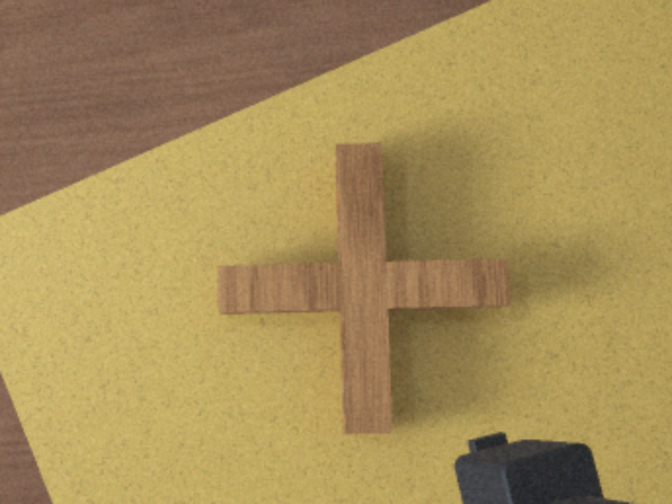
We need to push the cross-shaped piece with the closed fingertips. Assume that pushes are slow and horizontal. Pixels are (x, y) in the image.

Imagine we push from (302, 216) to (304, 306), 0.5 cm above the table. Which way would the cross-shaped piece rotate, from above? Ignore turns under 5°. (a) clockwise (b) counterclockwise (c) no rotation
b
